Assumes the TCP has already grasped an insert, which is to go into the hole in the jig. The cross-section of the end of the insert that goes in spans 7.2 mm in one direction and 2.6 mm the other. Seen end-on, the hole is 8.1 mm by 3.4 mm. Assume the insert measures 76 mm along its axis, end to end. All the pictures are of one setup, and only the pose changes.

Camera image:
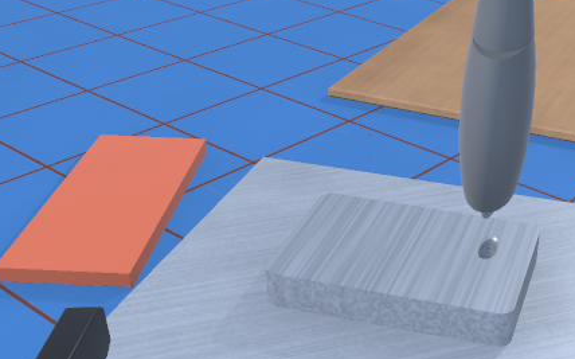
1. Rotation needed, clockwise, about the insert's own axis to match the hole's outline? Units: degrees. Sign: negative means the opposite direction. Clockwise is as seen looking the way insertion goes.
1

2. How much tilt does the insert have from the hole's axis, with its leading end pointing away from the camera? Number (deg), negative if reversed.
13

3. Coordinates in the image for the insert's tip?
(488, 206)

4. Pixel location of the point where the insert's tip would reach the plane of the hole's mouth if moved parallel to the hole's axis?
(484, 254)

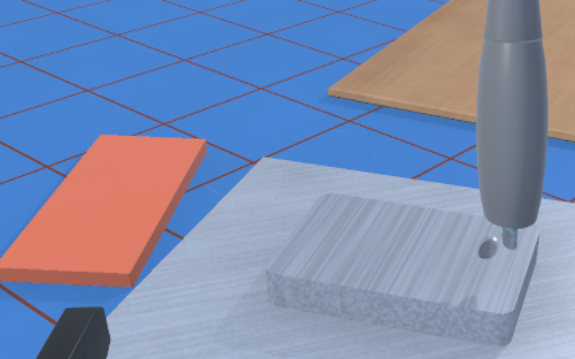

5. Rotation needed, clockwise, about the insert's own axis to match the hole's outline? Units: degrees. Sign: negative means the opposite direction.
19

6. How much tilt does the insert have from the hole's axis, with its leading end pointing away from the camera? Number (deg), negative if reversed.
-11

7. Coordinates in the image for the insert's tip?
(509, 243)

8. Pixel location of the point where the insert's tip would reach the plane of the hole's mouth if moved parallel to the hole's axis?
(506, 274)

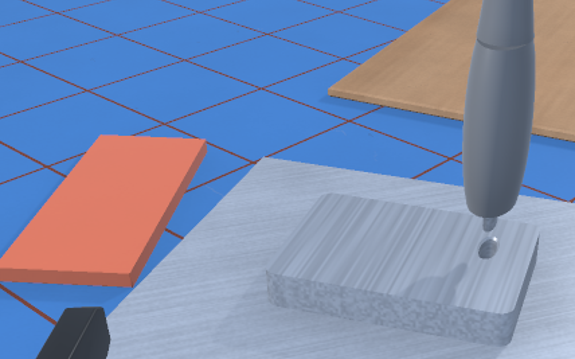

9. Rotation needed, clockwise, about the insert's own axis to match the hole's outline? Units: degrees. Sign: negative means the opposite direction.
0

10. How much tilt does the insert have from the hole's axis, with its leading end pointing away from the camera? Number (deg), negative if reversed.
0

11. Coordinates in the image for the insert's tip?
(490, 223)

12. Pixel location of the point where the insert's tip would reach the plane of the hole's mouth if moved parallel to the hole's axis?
(488, 247)

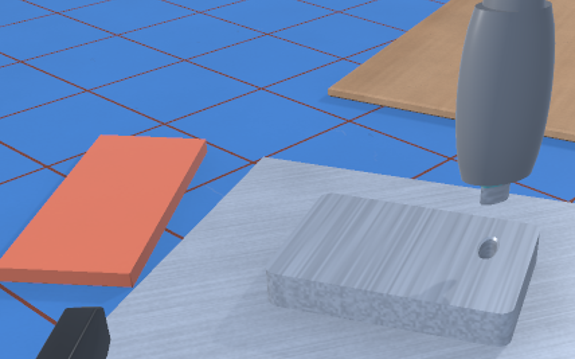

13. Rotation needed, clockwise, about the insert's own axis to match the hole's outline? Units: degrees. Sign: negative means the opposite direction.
-37

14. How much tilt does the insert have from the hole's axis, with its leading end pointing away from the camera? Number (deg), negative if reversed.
-4

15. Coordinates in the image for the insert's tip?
(494, 200)

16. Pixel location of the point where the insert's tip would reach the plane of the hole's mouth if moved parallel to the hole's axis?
(490, 243)

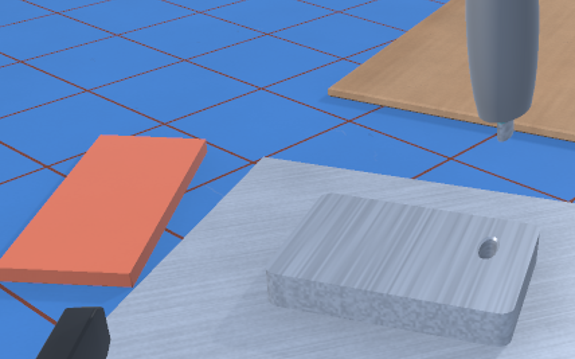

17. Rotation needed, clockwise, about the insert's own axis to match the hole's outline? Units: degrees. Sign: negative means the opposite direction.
-5

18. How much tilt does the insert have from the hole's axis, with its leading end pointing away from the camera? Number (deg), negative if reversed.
-1

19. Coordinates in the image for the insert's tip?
(505, 135)

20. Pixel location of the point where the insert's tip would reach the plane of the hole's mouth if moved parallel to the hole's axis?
(497, 229)

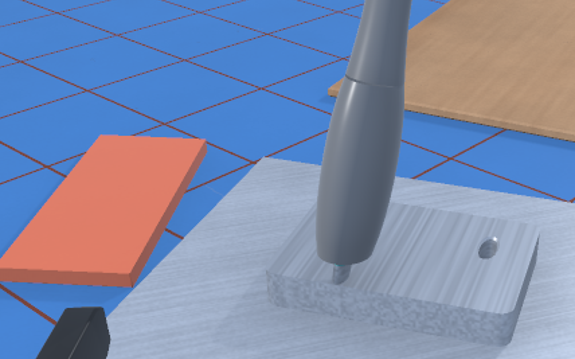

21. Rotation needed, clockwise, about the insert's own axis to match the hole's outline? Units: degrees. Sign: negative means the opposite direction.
-1

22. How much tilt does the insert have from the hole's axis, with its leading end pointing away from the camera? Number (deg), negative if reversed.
-11

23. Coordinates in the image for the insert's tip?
(340, 278)

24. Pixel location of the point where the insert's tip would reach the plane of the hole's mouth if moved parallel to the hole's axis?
(340, 282)

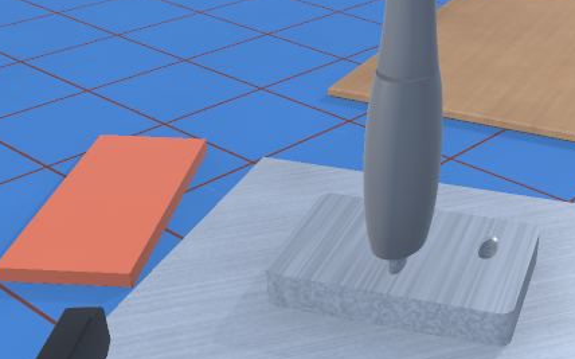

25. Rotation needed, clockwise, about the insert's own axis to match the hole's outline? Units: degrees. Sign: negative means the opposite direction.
-2

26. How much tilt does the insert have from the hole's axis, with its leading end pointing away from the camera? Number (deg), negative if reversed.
-2

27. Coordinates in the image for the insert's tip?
(397, 265)

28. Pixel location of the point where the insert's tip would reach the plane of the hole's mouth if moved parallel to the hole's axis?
(397, 283)

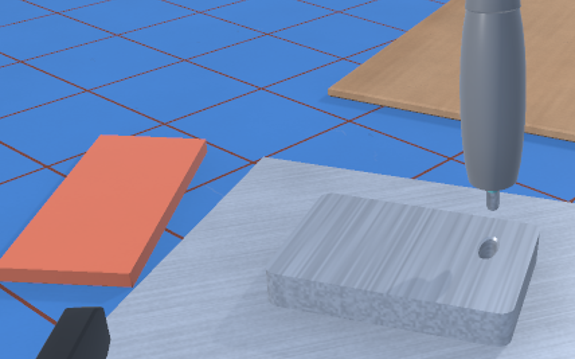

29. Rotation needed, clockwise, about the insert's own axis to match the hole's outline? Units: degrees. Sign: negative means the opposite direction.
11

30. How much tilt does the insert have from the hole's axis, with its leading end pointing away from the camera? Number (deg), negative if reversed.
-8

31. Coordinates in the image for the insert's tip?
(492, 204)

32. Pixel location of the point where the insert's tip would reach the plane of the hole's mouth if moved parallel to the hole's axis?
(489, 242)
